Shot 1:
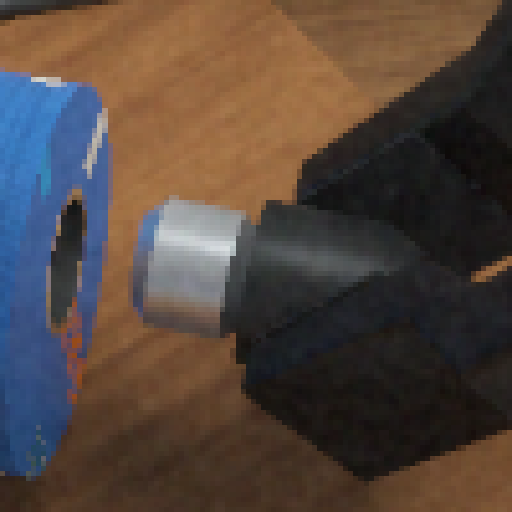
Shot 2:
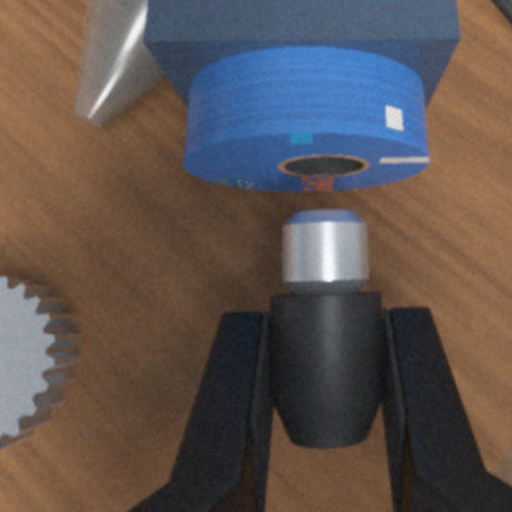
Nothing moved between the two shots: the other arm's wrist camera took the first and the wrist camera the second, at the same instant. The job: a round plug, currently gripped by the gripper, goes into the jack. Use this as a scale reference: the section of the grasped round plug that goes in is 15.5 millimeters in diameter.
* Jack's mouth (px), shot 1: (66, 262)
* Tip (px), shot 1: (140, 257)
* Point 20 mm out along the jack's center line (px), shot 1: (223, 290)
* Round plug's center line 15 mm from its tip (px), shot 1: (259, 282)
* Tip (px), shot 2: (324, 212)
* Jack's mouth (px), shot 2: (324, 166)
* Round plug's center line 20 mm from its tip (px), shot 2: (326, 330)
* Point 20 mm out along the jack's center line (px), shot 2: (325, 273)
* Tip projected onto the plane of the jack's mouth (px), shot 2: (323, 162)
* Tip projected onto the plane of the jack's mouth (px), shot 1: (64, 244)
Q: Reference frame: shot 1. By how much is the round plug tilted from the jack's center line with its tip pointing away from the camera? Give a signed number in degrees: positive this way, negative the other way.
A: -3
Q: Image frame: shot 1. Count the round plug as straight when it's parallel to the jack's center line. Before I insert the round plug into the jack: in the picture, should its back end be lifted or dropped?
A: Lifted
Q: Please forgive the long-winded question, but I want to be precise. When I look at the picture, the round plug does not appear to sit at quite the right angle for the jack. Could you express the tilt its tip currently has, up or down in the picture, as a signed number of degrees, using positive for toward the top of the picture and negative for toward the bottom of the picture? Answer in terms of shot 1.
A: +2°
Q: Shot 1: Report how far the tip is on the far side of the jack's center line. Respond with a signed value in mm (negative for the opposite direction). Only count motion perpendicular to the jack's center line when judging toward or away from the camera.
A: -3
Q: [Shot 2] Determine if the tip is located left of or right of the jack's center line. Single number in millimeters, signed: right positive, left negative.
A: 0
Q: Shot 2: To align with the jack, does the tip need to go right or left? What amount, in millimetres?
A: 0 mm
